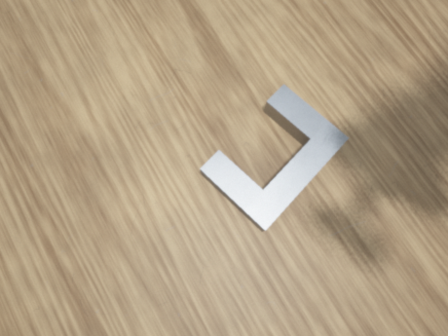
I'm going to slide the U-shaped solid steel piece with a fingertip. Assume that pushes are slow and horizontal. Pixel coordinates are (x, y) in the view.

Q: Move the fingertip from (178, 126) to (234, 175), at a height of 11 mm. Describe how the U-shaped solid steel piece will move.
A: It slides, and turns counterclockwise by about 20° (seen from above).
